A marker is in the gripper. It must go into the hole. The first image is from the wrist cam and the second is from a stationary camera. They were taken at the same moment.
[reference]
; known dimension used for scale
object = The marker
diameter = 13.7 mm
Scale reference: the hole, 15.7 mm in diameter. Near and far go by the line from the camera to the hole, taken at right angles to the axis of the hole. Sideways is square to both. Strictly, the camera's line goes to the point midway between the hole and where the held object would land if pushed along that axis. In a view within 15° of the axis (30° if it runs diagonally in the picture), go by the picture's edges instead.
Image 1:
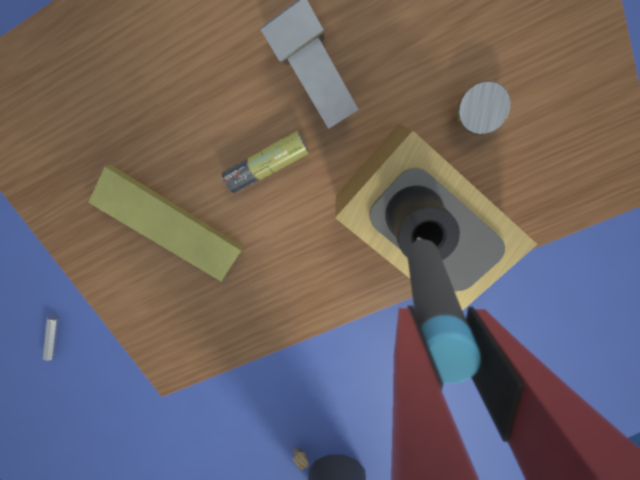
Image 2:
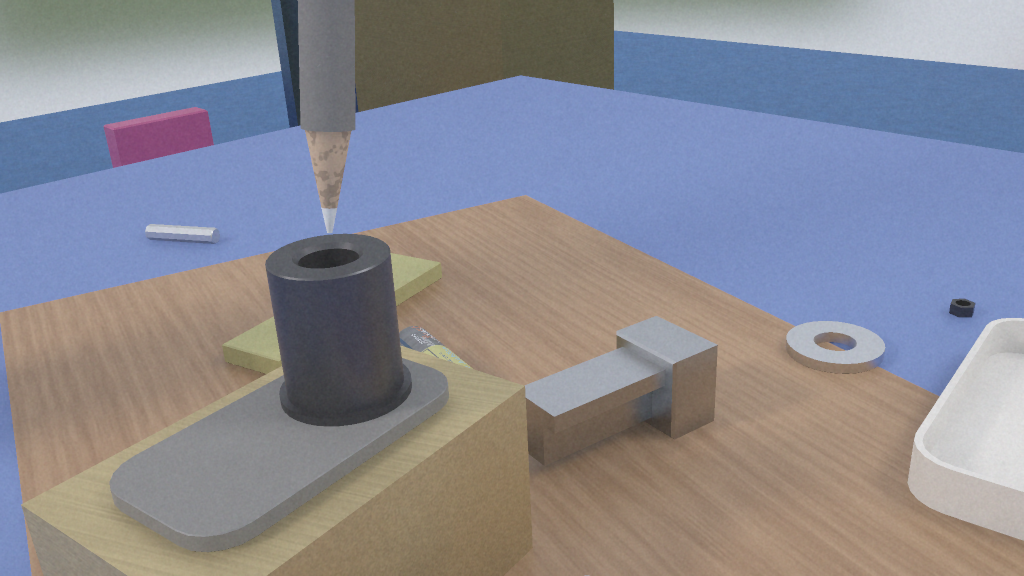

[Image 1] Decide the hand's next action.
Tilt the marker's rear end 3 deg right and 9 deg to the far side, pivoting on its leading end. Shift the marker 0.49 cm right and 0.33 cm to the far side. Then push it straight in.
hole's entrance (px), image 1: [428, 236]
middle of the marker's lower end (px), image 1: [418, 238]
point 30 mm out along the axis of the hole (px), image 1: [443, 259]
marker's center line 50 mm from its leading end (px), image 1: [427, 271]
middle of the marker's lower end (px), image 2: [329, 232]
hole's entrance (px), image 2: [328, 254]
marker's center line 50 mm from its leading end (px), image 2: [326, 35]
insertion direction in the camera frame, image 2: [0.05, 0.91, 0.40]
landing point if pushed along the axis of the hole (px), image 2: [331, 246]
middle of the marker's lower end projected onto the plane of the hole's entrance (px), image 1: [417, 236]
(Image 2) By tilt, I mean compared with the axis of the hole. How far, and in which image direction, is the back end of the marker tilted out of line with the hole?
7° to the right
